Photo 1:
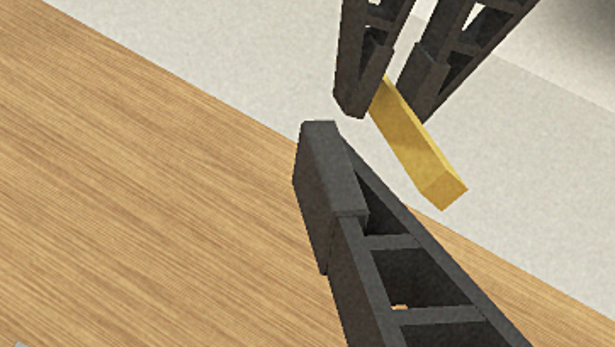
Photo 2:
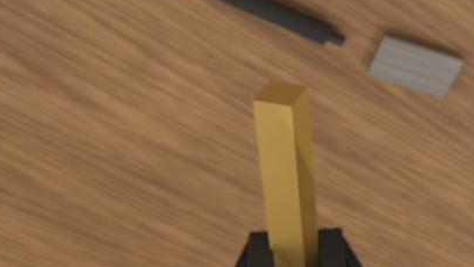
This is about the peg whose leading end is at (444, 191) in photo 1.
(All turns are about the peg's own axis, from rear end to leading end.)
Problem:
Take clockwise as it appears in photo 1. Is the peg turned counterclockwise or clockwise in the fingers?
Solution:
clockwise
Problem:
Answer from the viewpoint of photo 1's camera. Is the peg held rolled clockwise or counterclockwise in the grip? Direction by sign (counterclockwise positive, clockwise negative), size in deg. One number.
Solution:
-25
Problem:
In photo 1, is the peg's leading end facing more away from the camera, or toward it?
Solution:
toward
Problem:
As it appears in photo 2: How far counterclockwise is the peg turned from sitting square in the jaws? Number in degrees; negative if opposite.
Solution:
-25
